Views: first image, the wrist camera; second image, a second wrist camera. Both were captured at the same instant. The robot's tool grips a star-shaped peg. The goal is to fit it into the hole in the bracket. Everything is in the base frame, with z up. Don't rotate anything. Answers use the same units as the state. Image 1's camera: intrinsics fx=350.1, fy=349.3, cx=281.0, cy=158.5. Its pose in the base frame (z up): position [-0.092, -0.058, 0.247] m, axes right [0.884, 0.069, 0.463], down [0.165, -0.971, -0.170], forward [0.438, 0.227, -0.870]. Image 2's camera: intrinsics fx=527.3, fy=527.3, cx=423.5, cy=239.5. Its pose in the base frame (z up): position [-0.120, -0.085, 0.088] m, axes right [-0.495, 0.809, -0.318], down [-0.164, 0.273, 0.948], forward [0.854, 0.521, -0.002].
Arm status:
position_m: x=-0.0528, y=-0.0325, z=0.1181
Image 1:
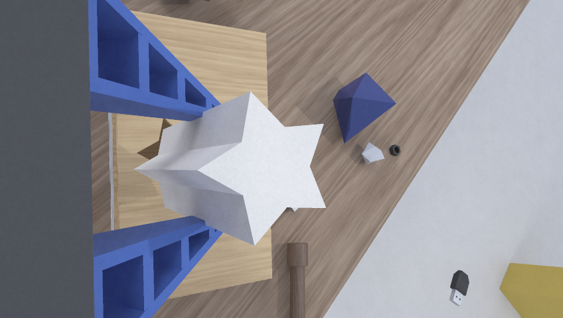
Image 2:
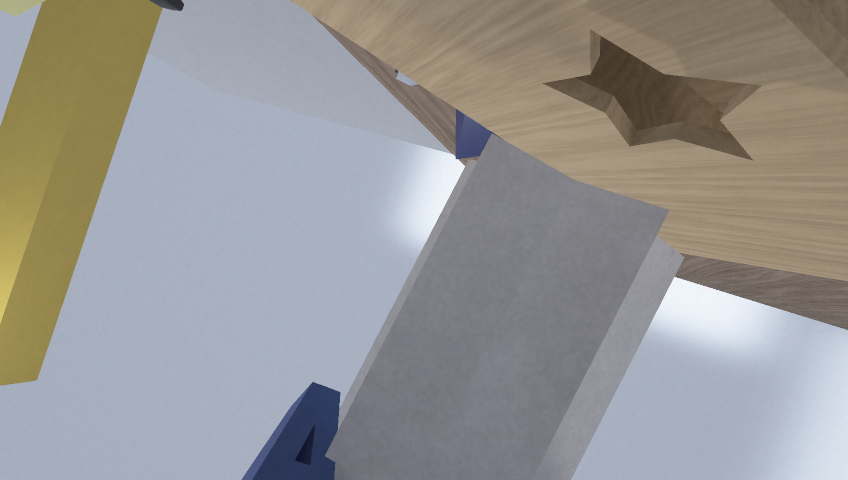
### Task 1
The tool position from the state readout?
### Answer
x=-0.0528, y=-0.0325, z=0.1181
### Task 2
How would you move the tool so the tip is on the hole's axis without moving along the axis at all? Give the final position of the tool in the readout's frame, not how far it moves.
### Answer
x=-0.0503, y=-0.0237, z=0.1193
